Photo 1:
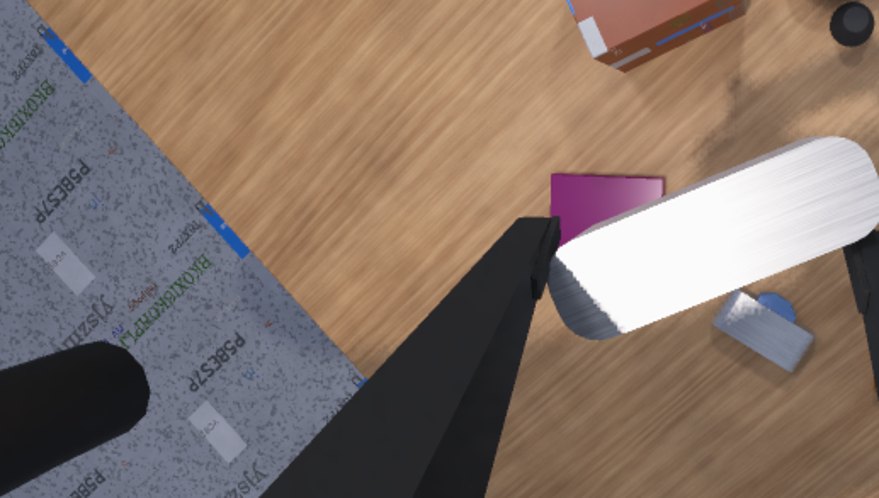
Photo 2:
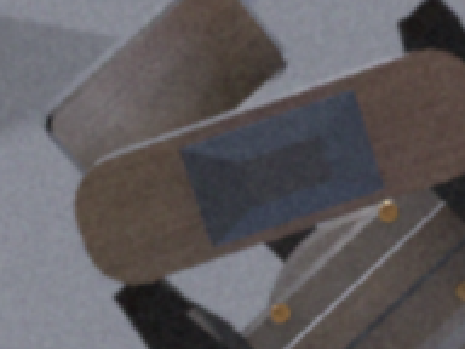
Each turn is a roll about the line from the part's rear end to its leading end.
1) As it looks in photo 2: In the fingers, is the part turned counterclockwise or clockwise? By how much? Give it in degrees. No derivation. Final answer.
clockwise, 24.6 deg
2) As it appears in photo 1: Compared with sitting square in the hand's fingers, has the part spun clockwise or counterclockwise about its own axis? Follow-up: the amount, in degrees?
counterclockwise, 24.6 deg
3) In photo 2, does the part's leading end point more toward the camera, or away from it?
toward
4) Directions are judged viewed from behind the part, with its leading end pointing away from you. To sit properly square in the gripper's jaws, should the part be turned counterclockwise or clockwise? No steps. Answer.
clockwise
